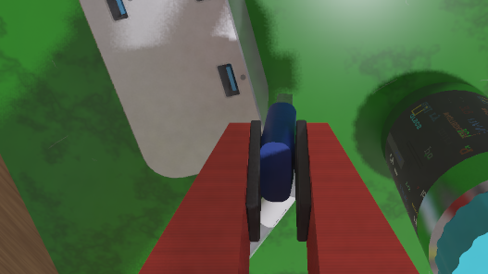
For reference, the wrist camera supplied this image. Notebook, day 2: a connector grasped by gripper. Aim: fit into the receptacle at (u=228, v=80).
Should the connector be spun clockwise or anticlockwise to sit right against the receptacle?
anticlockwise
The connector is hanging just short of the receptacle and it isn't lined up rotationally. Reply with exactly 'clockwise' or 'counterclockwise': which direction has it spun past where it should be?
clockwise
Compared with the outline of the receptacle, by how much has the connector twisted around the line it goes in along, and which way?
Clockwise, 13°.
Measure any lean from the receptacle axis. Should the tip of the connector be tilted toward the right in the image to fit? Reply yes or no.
no
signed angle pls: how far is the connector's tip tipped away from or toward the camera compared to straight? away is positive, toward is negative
+2°
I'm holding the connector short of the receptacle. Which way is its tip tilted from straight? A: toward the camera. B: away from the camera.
B
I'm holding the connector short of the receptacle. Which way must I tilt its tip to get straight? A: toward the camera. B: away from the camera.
A
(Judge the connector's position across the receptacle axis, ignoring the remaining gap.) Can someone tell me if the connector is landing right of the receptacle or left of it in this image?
It's landing right of it.
